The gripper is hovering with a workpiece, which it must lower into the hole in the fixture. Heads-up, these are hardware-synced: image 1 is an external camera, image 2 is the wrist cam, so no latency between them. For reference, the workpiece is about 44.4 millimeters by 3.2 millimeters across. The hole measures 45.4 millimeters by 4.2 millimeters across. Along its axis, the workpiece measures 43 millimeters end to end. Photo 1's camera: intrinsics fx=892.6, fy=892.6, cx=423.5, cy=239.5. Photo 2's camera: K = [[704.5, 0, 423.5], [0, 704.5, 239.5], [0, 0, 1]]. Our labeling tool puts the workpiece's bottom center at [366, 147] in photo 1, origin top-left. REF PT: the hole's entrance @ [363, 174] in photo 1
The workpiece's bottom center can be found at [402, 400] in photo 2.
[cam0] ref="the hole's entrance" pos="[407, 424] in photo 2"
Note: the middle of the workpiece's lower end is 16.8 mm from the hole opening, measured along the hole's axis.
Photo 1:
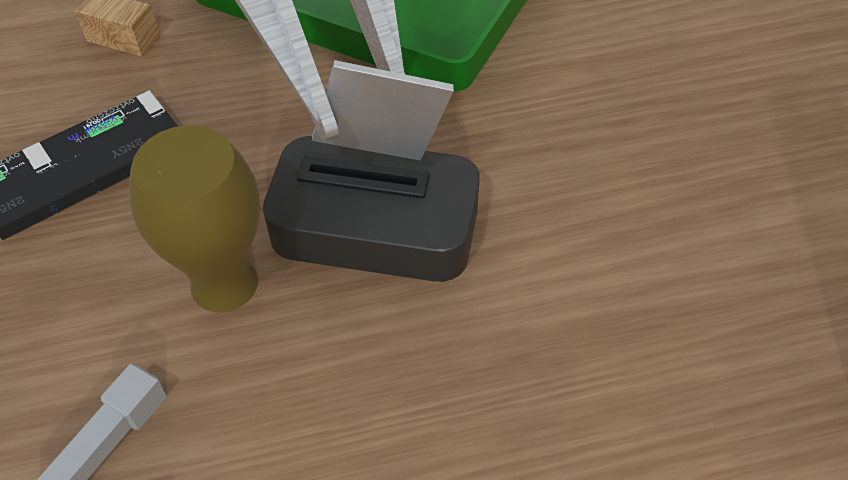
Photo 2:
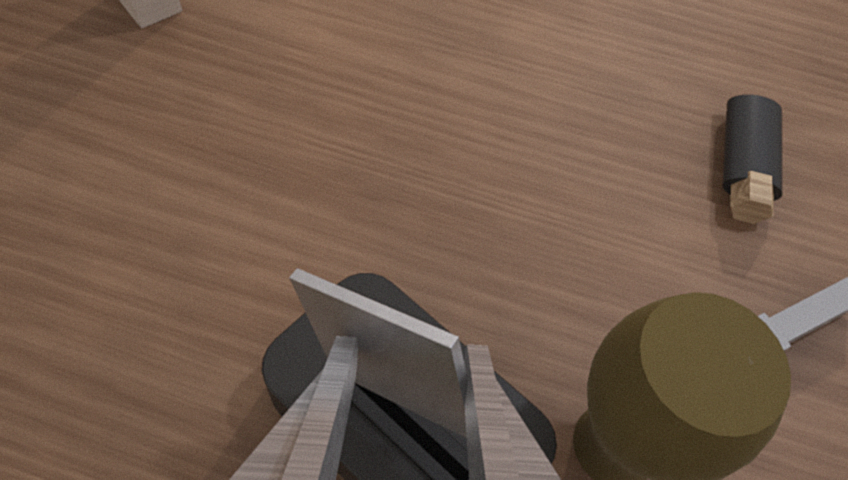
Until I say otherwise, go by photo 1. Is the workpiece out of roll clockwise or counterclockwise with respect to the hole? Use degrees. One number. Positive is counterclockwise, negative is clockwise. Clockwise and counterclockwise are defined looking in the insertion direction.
11
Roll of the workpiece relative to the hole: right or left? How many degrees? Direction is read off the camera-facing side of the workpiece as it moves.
11° right
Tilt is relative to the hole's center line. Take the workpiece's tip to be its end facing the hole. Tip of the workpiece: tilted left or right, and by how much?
Left by 17°
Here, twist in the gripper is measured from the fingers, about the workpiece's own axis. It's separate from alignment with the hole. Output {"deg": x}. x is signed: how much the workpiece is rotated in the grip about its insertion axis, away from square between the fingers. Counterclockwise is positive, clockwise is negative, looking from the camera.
{"deg": -29}
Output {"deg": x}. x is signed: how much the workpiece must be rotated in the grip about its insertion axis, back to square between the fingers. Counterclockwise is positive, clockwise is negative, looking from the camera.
{"deg": 29}
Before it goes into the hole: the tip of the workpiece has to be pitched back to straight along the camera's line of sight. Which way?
Toward the lens
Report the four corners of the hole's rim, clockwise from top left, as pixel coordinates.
[311, 163], [417, 178], [415, 186], [308, 171]
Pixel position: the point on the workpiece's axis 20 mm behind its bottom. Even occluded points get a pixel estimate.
[379, 116]
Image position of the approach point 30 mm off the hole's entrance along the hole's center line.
[358, 124]
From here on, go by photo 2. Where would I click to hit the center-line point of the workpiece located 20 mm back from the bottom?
[388, 360]
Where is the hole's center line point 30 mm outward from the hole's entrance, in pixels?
[413, 390]
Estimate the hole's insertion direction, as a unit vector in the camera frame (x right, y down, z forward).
[-0.07, 0.51, 0.86]
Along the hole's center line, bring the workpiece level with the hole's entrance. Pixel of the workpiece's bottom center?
[400, 418]
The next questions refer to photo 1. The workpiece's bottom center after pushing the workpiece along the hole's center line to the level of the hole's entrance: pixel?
[369, 175]
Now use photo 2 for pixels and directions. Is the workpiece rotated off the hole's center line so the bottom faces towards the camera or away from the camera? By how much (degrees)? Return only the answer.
10° towards
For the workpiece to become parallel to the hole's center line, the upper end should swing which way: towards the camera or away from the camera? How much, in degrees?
10° towards
